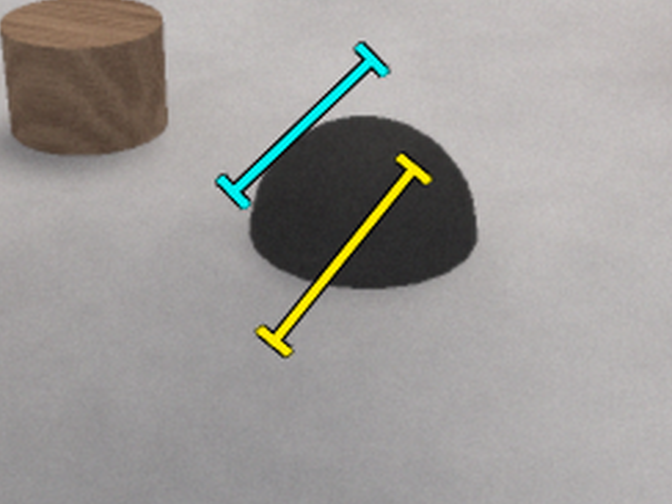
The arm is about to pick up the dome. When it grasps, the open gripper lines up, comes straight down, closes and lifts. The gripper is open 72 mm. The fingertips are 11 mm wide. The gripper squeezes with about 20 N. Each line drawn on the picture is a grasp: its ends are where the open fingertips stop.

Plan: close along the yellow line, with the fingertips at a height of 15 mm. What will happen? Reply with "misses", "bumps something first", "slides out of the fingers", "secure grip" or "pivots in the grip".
bumps something first
